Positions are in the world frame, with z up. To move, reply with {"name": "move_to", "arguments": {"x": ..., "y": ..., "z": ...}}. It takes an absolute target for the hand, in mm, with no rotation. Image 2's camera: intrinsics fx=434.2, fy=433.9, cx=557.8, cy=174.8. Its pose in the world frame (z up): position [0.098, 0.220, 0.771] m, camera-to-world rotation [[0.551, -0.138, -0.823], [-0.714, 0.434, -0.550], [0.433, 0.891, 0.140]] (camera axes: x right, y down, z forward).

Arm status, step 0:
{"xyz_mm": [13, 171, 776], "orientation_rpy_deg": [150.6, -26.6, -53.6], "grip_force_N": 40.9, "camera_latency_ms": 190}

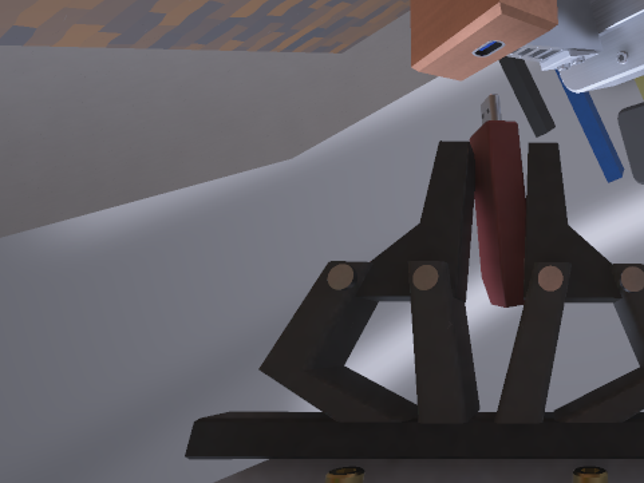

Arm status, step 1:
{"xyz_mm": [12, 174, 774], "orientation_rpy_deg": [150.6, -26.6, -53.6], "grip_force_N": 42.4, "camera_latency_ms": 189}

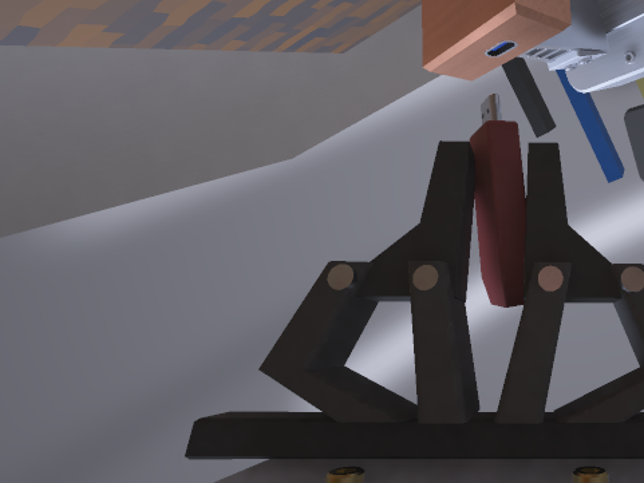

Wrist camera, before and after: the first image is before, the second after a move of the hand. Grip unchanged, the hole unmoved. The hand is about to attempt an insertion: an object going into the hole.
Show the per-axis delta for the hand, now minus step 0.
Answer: [-1, 3, -2]
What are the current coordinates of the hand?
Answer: [12, 174, 774]
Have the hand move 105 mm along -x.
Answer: {"name": "move_to", "arguments": {"x": -93, "y": 174, "z": 774}}
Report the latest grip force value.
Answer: 42.4 N
